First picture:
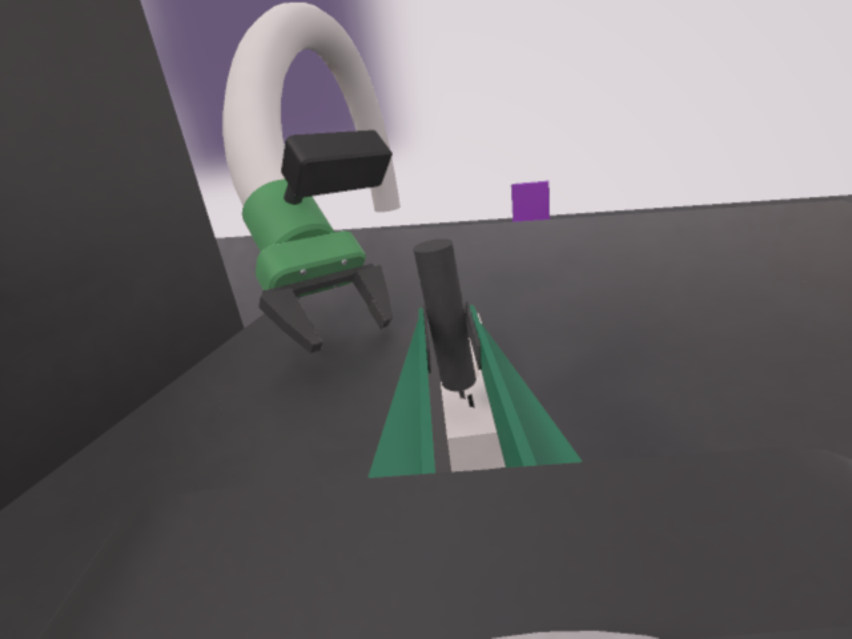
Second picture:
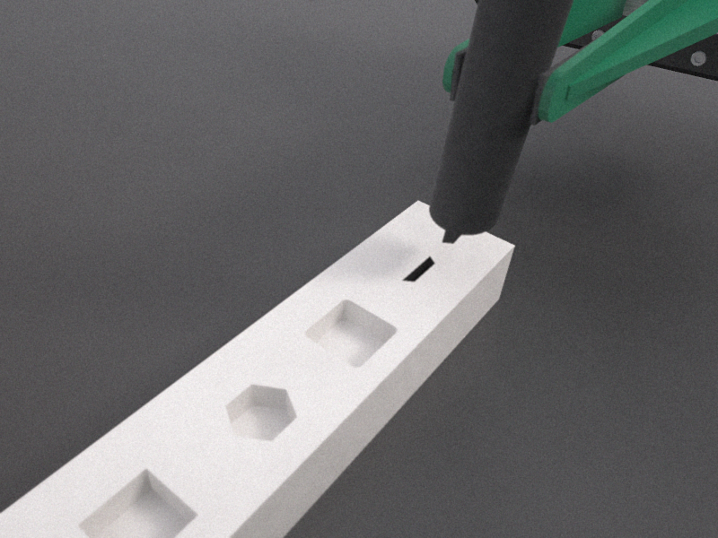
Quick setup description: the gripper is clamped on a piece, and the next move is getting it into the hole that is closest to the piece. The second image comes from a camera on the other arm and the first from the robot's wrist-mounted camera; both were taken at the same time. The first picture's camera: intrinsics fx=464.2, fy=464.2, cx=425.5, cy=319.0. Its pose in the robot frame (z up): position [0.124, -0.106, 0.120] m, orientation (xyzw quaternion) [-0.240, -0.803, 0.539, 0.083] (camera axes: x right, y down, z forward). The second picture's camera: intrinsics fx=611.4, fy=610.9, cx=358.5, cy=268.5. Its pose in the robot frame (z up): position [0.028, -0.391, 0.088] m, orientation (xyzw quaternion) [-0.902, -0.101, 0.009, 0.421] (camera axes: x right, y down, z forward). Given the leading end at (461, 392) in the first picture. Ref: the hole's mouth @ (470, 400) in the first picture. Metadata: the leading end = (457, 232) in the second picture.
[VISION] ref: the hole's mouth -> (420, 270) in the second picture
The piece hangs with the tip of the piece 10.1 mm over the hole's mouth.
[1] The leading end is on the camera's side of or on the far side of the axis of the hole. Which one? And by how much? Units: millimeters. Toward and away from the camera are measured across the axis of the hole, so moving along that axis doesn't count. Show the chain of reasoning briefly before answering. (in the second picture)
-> The second picture: leading end at (457, 232), hole at (420, 270)
The first picture: leading end at (461, 392), hole at (470, 400)
Let g be the gap along the axis, d the offset away from the second picture's camera, and s the offset to the right in the second picture
s ≈ 7.2 mm
In the second picture it looks 10.7 mm out along the axis: 0.77 g + 0.64 d - 0.02 s = 10.7
In the first picture it looks 4.0 mm out along the axis: 0.82 g - 0.5 d - 0.27 s = 4.0
Solving: g = 10.1 mm, d = 4.7 mm
=> 4.7 mm to the far side
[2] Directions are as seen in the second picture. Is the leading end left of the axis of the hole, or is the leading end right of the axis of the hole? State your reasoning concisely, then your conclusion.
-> Leading end at (457, 232), hole at (420, 270)
Gap along the axis ≈ 10.1 mm
Pushed straight in, it lands at (451, 264)
Its miss has a component of 28.6 px right
Scale that way ≈ 3.95 px/mm
Offset = 28.6 / 3.95 = 7.2 mm
=> Right
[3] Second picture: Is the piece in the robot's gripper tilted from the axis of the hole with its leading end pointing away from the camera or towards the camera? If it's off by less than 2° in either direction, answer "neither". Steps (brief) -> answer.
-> Leading end at (457, 232)
50 mm back along its center line: (515, 33)
If it were straight, that would be at (502, 26)
The difference has a component of 3.9 px towards the camera
At about 1.7 px/mm, that's 3.9 / 1.7 = 2.3 mm
Its top leans asin(2.3 / 50) = 3° that way, so its leading end points away from the camera
=> Away
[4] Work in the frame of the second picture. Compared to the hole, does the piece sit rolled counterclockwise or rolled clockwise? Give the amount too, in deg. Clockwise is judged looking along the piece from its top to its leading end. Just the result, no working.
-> 4° counterclockwise
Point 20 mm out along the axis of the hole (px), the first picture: (467, 365)
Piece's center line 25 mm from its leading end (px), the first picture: (452, 345)
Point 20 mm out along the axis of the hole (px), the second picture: (432, 204)
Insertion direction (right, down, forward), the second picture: [-0.07, 0.76, 0.65]
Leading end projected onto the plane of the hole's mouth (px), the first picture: (463, 410)
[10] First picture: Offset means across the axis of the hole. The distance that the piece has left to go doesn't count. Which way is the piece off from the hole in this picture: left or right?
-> left
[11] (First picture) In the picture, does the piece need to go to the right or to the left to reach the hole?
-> It needs to go to the right.
